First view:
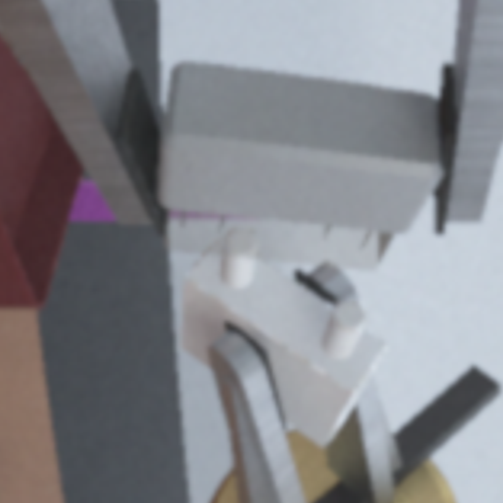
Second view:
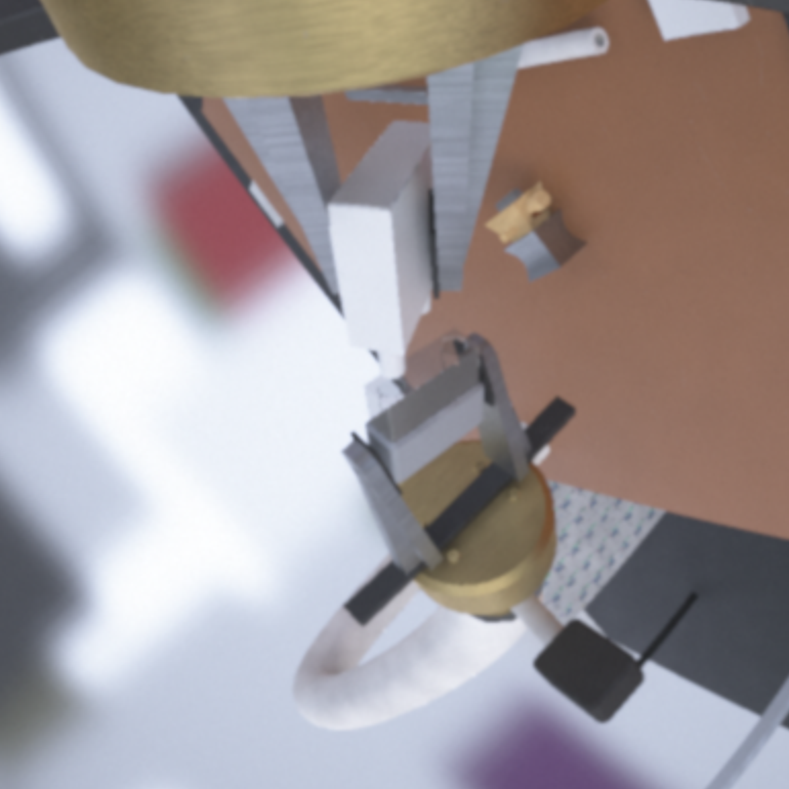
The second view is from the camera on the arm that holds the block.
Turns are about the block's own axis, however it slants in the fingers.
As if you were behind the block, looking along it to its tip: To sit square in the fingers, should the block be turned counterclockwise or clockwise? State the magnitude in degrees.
counterclockwise, 14.5°
